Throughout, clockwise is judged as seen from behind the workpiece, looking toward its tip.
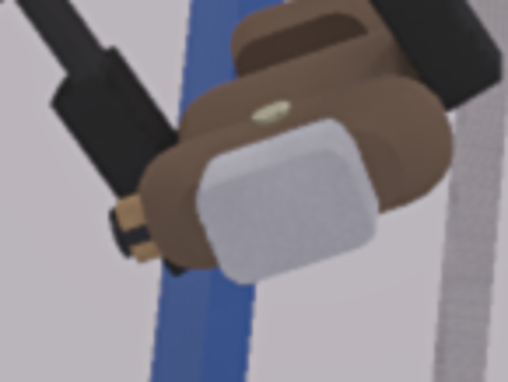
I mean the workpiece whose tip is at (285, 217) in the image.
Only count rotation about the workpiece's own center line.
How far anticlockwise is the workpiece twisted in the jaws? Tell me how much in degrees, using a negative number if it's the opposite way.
13
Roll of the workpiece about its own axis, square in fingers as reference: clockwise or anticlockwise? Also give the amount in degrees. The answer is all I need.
anticlockwise, 13°
